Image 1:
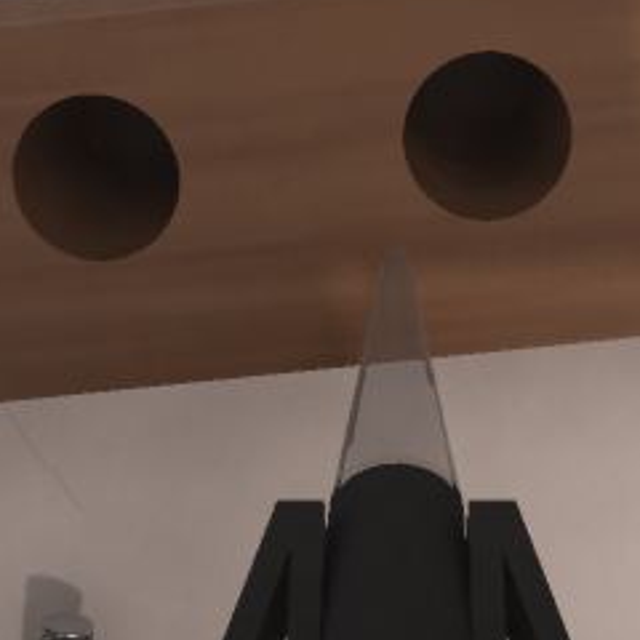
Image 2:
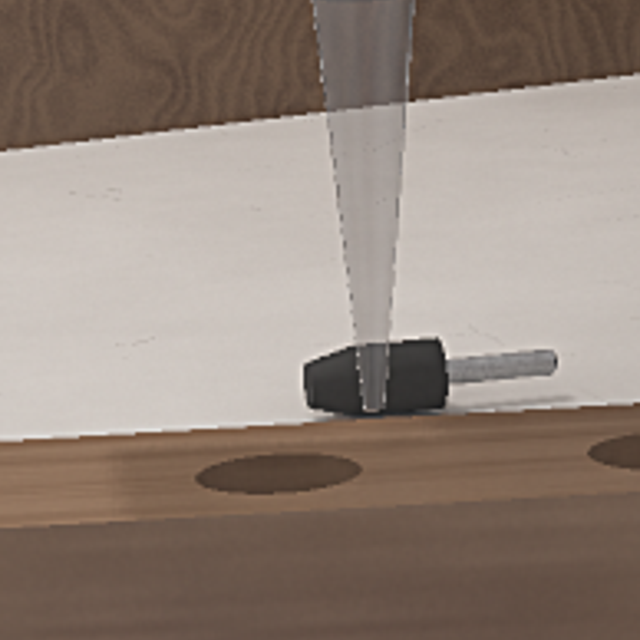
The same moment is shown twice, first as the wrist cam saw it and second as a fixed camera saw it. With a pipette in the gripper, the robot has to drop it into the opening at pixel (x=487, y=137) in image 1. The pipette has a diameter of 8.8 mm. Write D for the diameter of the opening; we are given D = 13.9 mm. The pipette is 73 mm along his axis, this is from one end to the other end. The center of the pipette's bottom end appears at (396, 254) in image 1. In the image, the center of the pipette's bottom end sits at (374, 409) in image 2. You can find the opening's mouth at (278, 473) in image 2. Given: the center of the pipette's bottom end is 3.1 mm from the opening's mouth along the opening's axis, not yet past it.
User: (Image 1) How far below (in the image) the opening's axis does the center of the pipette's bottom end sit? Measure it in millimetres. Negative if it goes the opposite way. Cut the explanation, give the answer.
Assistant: 9.1
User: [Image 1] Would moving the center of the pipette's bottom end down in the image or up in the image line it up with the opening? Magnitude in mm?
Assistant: Up, 9.1 mm
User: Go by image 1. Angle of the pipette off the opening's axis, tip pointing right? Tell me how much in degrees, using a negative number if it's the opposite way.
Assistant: 0
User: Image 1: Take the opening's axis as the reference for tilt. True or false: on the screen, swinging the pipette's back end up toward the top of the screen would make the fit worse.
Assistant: False
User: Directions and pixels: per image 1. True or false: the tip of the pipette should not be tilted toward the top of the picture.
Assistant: True
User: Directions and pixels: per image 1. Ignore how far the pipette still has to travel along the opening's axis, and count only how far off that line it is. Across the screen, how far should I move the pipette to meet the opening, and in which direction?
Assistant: 7.5 mm to the right
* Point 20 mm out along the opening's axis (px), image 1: (501, 181)
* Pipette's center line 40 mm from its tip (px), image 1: (396, 552)
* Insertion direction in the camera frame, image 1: [0.00, -0.33, 0.95]
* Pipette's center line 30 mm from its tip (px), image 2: (364, 57)
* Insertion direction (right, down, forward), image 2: [0.07, 0.96, 0.28]
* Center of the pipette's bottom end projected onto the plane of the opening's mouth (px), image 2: (375, 444)
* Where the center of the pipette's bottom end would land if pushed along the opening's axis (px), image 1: (396, 246)
